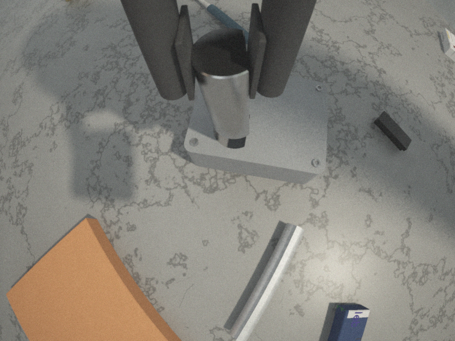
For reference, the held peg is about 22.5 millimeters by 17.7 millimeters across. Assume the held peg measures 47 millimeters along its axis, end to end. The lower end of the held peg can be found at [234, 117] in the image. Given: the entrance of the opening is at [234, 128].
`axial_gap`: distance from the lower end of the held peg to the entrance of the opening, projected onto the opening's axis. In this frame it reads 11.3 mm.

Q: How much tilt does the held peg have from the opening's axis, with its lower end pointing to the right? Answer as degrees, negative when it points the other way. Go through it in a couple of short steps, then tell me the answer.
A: Lower end at [234, 117]
30 mm back along its center line: [229, 81]
If it were straight, that would be at [233, 80]
The difference has a component of 4.0 px to the left
At about 2.74 px/mm, that's 4.0 / 2.74 = 1.5 mm
Its back end leans asin(1.5 / 30) = 3° that way, so its lower end points to the right
=> 3
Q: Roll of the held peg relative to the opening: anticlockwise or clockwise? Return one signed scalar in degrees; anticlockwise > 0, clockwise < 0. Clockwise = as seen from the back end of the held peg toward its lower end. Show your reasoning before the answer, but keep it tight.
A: Across its lower end, its midline runs from [217, 119] to [252, 117]
Matched to the opening, that would run from [217, 115] to [251, 120]
So it's rolled about 12° anticlockwise
=> 12
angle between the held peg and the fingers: 6°
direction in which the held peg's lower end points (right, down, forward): [0.09, 0.25, 0.96]
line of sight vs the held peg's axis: 28°
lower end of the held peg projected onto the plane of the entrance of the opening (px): [235, 127]
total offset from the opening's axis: 0.2 mm
